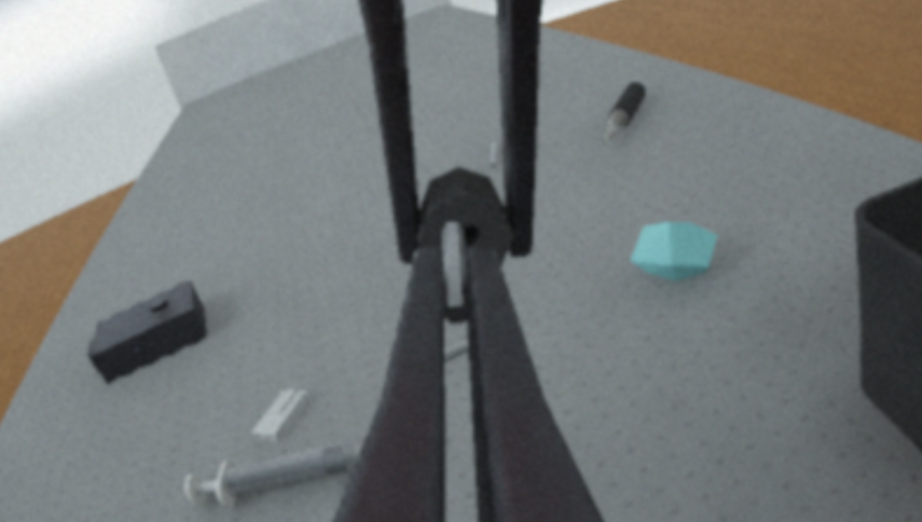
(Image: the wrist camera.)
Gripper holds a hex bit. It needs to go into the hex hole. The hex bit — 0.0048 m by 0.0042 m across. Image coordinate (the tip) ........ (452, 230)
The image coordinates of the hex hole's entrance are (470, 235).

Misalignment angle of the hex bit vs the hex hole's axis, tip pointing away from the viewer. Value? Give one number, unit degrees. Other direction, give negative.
-3
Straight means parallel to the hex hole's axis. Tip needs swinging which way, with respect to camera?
Away from the camera.
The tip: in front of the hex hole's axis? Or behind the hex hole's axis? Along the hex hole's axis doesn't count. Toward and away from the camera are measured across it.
In front
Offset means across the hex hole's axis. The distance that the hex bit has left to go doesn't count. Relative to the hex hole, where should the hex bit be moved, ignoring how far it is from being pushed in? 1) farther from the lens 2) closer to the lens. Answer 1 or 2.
1
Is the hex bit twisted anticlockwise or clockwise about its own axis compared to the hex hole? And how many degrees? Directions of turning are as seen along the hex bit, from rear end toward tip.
Hard to tell from this view: probably between 13 deg clockwise and 17 deg anticlockwise. I'd look again from closer, or from another side.
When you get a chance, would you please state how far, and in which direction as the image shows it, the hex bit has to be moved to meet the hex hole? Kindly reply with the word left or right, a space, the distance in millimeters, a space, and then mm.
right 4 mm
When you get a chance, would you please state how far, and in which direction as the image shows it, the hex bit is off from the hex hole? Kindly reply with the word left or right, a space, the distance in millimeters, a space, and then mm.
left 4 mm
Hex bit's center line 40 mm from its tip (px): (455, 307)
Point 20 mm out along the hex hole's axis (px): (475, 264)
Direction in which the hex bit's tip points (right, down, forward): [0.01, -0.40, 0.92]
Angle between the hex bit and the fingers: 0 deg
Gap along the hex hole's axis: 8 mm
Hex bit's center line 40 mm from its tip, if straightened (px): (459, 297)
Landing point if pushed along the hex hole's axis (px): (451, 220)
